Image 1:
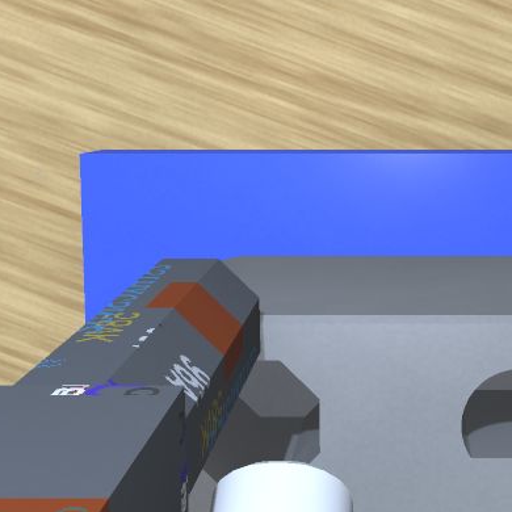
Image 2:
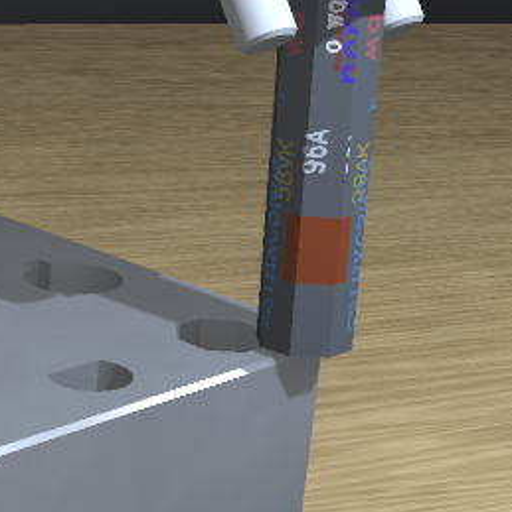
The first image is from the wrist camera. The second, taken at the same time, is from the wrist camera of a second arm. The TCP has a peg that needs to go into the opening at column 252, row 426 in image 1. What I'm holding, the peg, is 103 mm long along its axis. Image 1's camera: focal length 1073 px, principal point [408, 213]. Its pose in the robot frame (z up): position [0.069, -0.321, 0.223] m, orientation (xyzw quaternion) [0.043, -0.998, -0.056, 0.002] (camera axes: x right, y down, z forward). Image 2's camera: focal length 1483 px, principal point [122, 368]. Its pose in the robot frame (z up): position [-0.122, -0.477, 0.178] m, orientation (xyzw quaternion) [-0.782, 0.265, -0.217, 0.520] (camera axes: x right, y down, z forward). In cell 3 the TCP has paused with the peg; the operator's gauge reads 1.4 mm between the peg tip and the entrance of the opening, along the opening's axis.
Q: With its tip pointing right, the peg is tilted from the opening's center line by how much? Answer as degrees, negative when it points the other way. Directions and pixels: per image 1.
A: 0

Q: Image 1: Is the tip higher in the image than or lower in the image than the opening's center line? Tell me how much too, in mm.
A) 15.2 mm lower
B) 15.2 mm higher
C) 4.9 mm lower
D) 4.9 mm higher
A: B

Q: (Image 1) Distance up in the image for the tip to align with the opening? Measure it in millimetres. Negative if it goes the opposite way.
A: -15.2

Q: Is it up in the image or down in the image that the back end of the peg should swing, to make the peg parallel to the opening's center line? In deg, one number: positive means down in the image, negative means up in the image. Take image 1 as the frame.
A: -2

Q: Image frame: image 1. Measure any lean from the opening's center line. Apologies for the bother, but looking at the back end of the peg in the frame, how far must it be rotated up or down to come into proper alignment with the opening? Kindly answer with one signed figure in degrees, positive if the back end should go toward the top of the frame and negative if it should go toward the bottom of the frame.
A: +2°
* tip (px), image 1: [192, 324]
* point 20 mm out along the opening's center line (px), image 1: [229, 475]
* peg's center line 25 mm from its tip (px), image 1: [150, 378]
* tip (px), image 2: [303, 342]
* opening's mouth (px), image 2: [222, 335]
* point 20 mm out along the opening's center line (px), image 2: [231, 243]
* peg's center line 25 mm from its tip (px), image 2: [313, 224]
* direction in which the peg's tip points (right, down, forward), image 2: [-0.04, 0.94, 0.34]
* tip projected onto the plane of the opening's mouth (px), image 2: [302, 348]
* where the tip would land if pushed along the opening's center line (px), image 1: [194, 322]

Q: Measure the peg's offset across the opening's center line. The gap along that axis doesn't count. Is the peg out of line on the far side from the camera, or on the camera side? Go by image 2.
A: On the camera side, 3.1 mm.

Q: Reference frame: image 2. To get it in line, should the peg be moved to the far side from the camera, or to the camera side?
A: To the far side from the camera, 3.1 mm.
